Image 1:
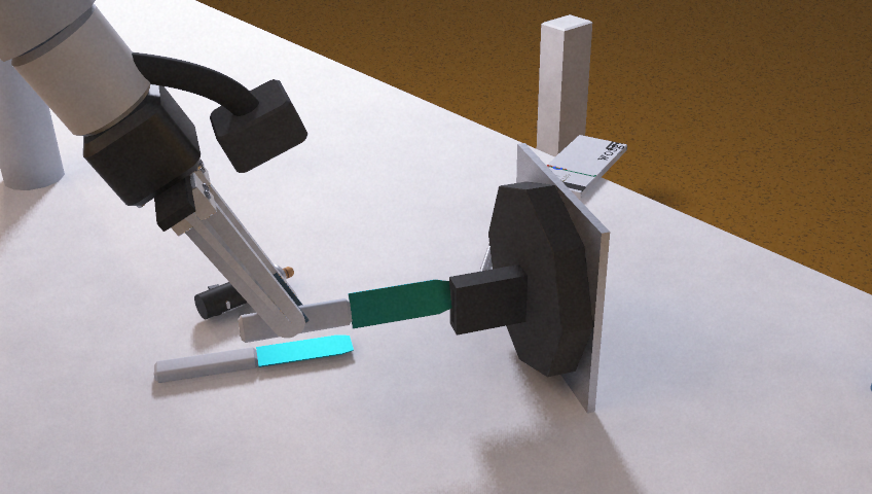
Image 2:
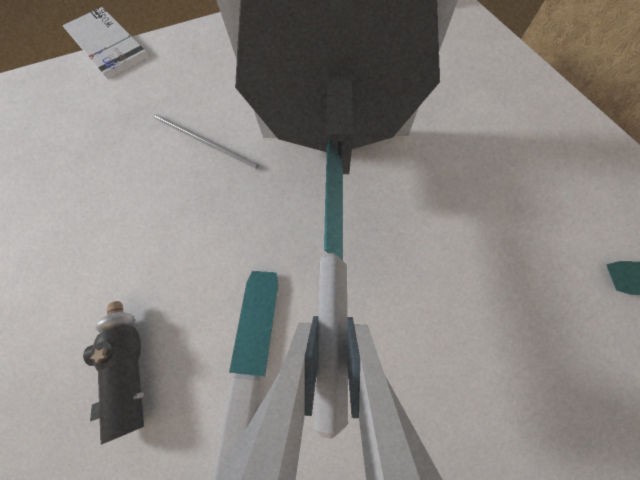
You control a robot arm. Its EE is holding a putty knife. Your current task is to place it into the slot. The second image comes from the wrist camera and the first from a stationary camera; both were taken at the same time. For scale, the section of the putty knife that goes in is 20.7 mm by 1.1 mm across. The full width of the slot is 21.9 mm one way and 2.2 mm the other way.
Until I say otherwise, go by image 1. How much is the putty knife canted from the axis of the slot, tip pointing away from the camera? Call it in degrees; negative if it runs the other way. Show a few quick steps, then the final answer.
If it were straight, the putty knife would be seen about 75° from end-on
It's seen about 75° from end-on
Its rear end leans 75 - 75 = 0°
Answer: 0
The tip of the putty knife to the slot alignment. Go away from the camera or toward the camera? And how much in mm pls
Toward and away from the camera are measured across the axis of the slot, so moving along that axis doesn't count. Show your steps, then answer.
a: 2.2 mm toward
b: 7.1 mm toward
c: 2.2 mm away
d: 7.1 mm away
Image 1: tip at (450, 294), slot at (452, 306)
Image 2: tip at (335, 148), slot at (339, 156)
Let g be the gap along the axis, d the offset away from image 1's camera, and s the offset downward in image 1
s ≈ -6.9 mm
In image 1 it looks 0.2 mm out along the axis: 0.97 g + 0.25 d = 0.2
In image 2 it looks -1.9 mm across the axis (right is positive): -0.84 d + 0.54 s = -1.9
Solving: g = 0.8 mm, d = -2.2 mm
Answer: c
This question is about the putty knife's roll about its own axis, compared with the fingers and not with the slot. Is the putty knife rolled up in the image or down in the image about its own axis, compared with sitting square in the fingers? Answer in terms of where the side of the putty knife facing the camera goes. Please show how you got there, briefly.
Across its tip, its midline runs from (449, 281) to (451, 307)
Square in the fingers, that would run from (450, 283) to (450, 305)
So it's rolled about 21° up in the image
Answer: up
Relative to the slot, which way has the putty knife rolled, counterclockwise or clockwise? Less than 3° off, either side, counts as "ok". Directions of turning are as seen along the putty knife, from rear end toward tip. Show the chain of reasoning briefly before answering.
Across its tip, its midline runs from (449, 281) to (451, 307)
Matched to the slot, that would run from (450, 283) to (450, 305)
So it's rolled about 21° counterclockwise
Answer: counterclockwise
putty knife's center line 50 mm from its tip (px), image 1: (367, 308)
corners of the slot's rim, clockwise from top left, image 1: (452, 289), (453, 291), (453, 322), (452, 320)
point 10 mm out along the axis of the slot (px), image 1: (436, 309)
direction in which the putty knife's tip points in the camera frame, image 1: [0.96, -0.15, 0.24]
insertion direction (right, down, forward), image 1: [0.96, -0.16, 0.24]
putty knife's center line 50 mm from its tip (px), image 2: (334, 236)
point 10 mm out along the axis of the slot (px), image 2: (339, 171)
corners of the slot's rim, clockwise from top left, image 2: (337, 142), (341, 142), (340, 169), (336, 169)
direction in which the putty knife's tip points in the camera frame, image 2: [0.03, -0.92, 0.38]
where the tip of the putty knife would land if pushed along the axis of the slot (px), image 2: (335, 147)
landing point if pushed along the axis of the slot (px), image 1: (451, 294)
